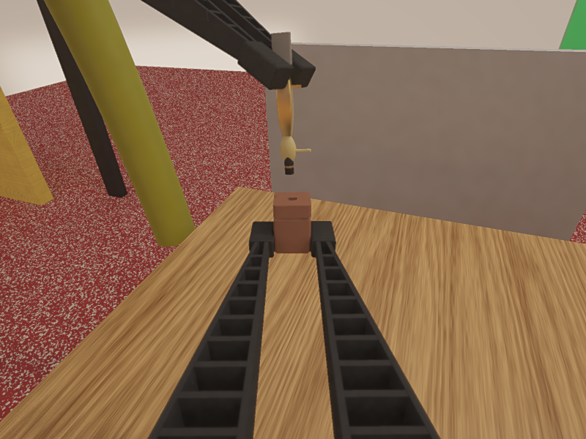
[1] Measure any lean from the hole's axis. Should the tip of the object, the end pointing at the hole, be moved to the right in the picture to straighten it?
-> No
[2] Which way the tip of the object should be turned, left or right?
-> It should be turned to the left.
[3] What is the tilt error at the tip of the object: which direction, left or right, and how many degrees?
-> Right, 3°
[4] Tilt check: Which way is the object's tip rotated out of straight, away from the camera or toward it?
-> The tip is rotated 4° toward the camera.
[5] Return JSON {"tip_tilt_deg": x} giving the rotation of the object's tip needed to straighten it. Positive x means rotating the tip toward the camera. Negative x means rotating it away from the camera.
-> {"tip_tilt_deg": -4}
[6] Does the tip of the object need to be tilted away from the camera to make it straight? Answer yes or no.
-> yes
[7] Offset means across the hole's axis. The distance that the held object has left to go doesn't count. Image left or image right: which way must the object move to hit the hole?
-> Image right
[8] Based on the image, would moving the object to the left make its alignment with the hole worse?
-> Yes
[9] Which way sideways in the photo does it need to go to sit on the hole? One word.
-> right
